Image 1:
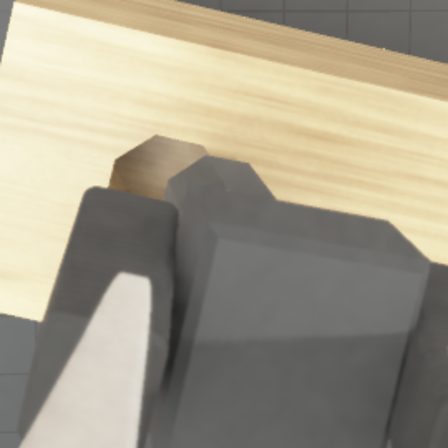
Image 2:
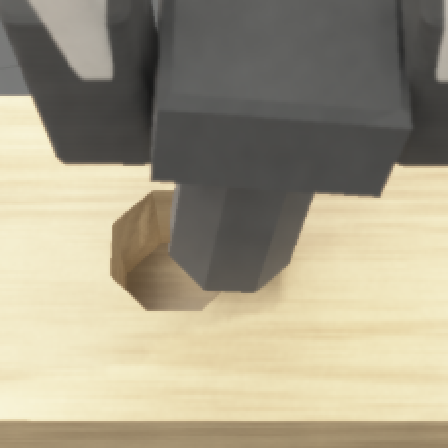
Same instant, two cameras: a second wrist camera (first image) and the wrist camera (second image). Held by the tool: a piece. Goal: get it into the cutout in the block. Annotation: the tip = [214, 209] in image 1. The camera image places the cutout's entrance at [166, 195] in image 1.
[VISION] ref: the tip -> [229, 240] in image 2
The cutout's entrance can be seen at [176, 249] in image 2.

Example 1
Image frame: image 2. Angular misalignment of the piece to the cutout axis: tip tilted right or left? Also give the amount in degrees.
left, 8.6 deg
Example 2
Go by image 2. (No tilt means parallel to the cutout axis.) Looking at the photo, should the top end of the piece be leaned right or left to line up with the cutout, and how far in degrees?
Left, 8.6°
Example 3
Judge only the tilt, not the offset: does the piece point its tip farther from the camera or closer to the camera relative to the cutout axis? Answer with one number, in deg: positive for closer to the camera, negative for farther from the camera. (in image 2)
2.8
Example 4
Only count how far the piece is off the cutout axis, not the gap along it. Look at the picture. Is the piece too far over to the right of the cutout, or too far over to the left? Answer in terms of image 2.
right
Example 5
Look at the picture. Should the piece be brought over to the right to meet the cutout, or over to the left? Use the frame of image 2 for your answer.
left
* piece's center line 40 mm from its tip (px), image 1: [288, 344]
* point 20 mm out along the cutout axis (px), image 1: [160, 255]
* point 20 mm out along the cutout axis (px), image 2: [161, 173]
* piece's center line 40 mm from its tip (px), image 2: [281, 31]
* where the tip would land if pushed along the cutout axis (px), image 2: [230, 247]
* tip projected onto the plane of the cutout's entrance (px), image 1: [214, 204]
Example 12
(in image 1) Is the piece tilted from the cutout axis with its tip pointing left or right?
left
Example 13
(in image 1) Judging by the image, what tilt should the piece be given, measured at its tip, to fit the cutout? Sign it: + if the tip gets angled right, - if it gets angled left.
8.7°
